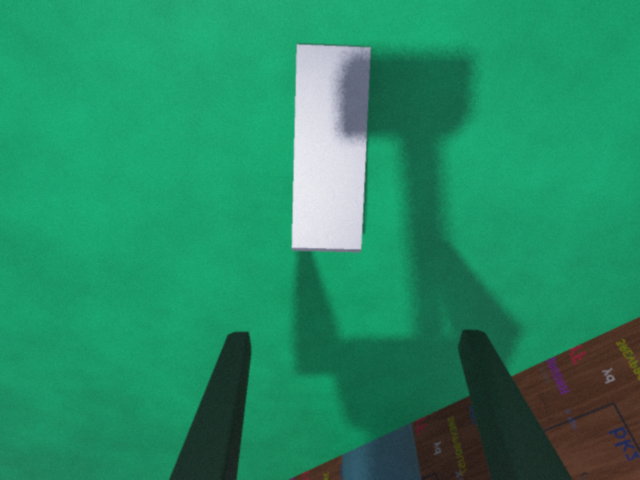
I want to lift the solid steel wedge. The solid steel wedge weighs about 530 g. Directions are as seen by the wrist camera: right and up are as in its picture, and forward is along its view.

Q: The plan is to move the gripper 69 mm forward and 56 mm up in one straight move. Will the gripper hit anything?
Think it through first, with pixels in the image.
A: Path of the gripper's tip: (355, 339) to (342, 180)
Height above the table: 128 mm to 39 mm
Nothing is in the way.
Answer: No

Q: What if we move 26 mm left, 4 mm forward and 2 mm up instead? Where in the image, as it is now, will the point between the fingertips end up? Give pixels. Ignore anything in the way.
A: (268, 330)

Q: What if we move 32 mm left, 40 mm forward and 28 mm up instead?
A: (264, 243)

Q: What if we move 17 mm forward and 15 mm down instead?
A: (351, 374)

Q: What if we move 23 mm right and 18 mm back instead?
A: (450, 354)

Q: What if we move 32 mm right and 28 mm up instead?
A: (463, 244)

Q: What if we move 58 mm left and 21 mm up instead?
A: (158, 269)

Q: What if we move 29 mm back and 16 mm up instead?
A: (364, 299)
